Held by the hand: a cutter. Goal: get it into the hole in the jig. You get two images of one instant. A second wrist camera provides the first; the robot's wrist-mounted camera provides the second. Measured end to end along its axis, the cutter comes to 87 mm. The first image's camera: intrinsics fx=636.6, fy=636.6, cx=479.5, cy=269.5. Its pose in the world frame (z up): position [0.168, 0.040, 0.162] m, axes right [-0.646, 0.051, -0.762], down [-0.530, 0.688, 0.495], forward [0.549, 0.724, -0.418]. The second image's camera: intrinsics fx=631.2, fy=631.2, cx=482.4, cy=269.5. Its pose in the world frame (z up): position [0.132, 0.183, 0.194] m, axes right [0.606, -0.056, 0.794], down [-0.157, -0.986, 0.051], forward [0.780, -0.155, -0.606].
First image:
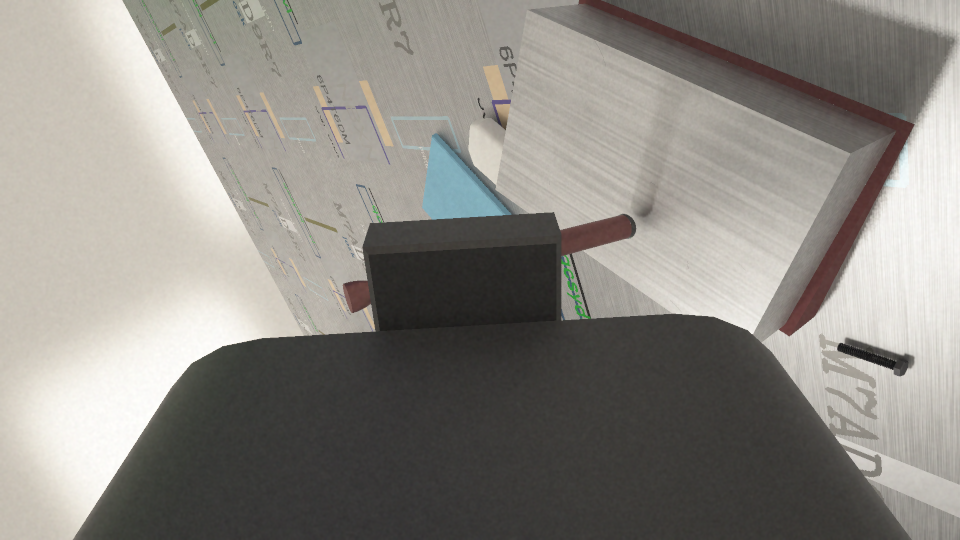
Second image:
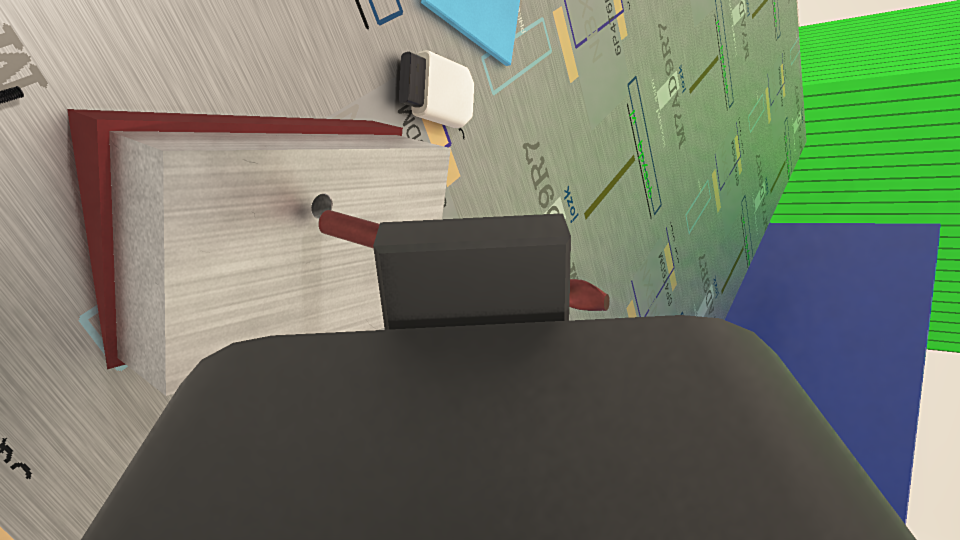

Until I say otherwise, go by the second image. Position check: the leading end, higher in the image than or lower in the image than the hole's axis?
Lower

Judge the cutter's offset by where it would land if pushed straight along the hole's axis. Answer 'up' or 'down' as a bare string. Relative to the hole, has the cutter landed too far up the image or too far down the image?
down

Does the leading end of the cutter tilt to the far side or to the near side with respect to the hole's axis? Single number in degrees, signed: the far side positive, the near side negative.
-9

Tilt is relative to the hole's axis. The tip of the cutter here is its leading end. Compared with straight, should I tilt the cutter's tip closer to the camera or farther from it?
Farther from the camera.

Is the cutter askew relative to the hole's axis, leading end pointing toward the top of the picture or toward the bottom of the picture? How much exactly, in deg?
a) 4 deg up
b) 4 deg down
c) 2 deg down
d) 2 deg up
b

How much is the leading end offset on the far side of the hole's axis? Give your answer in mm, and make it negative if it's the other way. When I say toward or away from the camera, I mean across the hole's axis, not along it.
-1.3

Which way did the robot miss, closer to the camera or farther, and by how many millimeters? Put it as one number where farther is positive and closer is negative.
-1.3 mm

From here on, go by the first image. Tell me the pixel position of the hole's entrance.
x=625, y=226

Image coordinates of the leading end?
x=624, y=226

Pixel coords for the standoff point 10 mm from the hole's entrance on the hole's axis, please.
x=604, y=235

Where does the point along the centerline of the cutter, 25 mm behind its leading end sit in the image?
x=558, y=243

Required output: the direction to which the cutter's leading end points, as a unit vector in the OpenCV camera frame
[0.85, -0.22, 0.48]

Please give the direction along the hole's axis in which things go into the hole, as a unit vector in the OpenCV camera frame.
[0.75, -0.31, 0.58]

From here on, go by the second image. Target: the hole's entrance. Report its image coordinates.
x=322, y=206

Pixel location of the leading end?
x=325, y=221

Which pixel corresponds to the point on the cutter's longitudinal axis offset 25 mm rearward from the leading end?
x=394, y=241

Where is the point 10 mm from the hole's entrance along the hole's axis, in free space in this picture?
x=344, y=214

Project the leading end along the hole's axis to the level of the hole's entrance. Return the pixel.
x=314, y=217

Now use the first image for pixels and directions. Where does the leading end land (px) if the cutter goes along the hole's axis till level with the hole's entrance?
x=634, y=222
